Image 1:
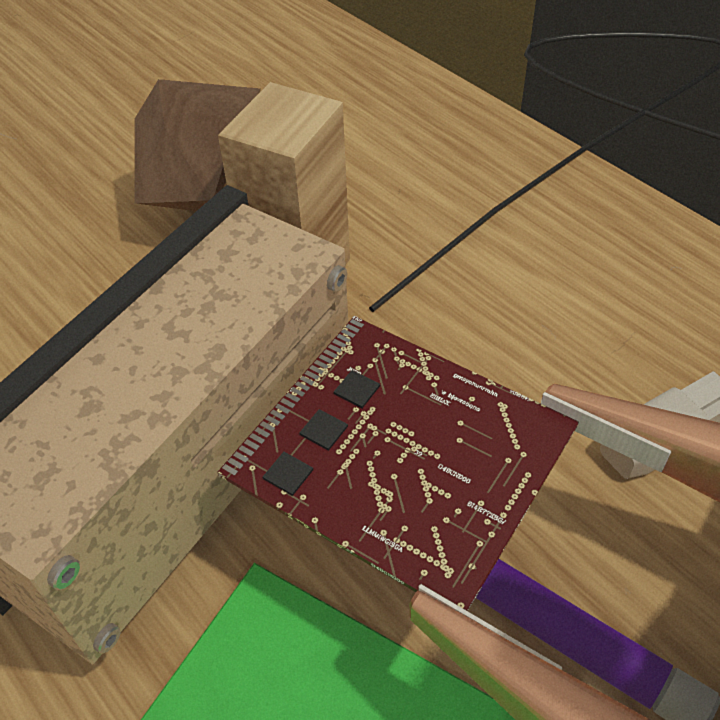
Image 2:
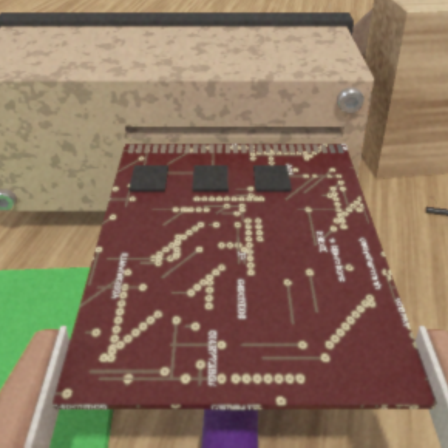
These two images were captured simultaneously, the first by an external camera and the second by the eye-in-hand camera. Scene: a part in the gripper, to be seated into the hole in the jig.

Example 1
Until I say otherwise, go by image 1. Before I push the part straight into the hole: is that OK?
Yes. It's lined up and straight, so push it straight in.
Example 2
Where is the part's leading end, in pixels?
(290, 390)
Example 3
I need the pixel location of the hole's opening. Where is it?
(268, 379)
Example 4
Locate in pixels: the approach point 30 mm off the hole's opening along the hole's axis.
(371, 433)
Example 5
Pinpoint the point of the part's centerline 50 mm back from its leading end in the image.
(472, 485)
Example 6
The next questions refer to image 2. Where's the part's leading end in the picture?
(235, 145)
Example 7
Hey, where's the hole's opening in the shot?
(234, 132)
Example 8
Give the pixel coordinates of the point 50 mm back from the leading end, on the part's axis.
(241, 325)
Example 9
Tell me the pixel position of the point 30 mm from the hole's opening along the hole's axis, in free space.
(237, 213)
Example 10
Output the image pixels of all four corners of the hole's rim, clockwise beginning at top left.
(124, 126), (344, 126), (342, 137), (126, 137)
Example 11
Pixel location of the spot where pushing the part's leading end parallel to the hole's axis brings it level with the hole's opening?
(234, 130)
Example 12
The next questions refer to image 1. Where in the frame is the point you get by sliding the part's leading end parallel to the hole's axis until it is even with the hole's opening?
(268, 378)
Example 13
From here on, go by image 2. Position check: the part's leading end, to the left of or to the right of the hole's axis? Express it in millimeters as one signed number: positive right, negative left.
0.0
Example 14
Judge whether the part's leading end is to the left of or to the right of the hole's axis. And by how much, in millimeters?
0.0 mm
